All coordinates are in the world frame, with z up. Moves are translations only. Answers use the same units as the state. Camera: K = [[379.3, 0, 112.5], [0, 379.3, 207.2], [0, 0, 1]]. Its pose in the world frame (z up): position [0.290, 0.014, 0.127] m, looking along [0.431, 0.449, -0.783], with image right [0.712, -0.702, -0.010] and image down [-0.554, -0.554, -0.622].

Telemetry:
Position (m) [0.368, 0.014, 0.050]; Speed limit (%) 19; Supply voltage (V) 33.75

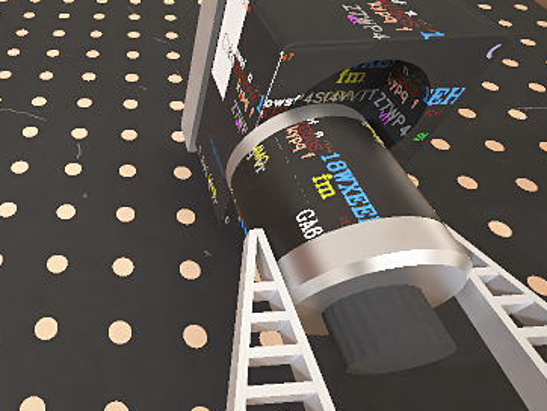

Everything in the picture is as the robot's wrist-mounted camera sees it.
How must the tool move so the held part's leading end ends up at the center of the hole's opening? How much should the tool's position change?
[0.016, -0.007, 0.005]
